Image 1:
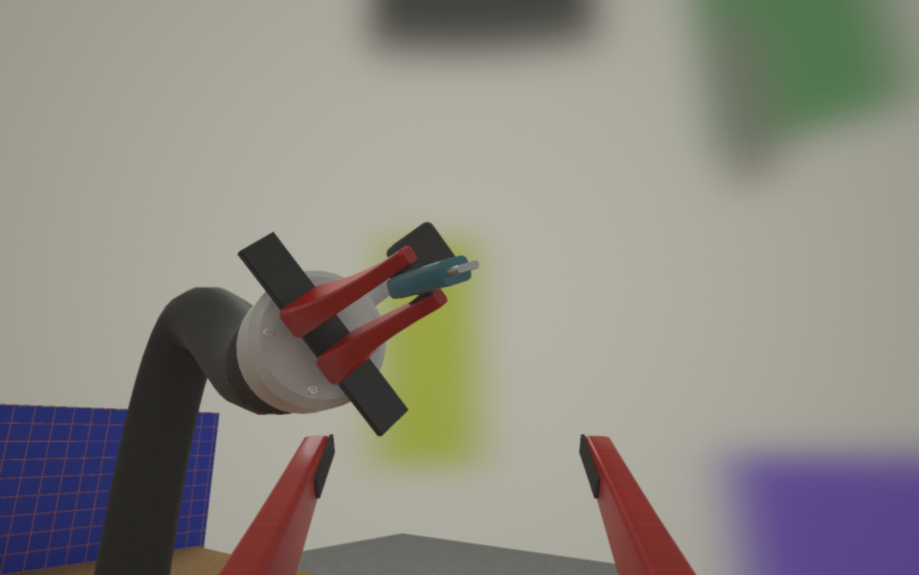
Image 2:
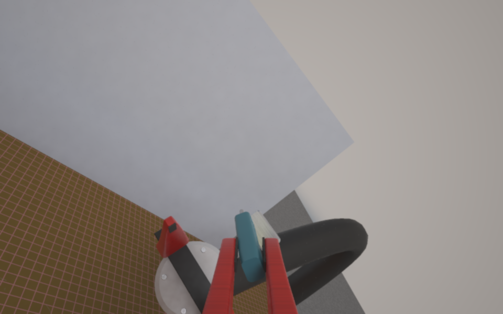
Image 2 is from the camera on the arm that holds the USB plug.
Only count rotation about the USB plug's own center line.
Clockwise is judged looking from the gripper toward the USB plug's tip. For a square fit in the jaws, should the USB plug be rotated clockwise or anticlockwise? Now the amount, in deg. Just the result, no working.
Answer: clockwise, 19°
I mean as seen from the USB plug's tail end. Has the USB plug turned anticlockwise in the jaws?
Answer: yes
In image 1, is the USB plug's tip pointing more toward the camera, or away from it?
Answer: toward
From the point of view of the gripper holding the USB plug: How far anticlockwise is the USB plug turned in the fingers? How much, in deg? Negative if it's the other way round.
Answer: +19
